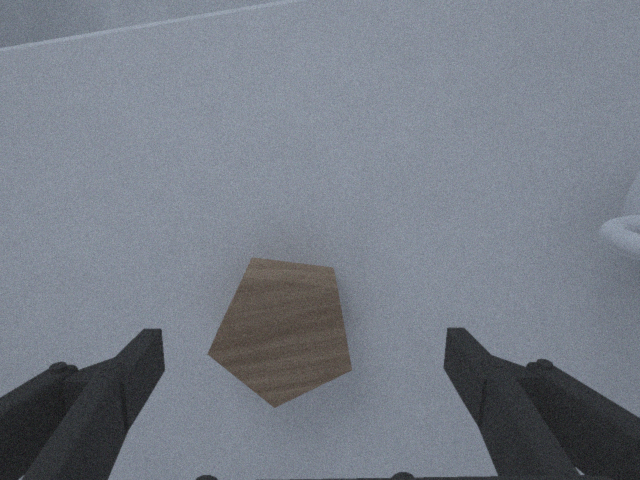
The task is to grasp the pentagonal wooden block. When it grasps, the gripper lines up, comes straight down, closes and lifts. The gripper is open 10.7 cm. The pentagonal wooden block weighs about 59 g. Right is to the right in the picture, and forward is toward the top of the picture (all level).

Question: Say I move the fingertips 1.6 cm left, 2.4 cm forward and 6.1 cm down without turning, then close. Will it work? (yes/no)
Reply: no

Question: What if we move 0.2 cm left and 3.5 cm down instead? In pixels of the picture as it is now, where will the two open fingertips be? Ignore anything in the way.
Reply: (183, 311) and (416, 311)

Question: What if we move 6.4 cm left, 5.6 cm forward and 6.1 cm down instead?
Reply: (59, 183) and (283, 184)

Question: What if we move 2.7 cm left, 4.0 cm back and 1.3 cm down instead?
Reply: (116, 421) and (366, 419)

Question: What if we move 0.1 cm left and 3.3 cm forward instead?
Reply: (152, 265) and (448, 266)

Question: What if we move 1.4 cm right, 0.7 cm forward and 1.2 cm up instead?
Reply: (191, 348) and (496, 346)

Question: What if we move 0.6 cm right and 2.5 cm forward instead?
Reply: (173, 287) and (465, 286)

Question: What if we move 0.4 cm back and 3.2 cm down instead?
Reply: (186, 322) and (422, 321)
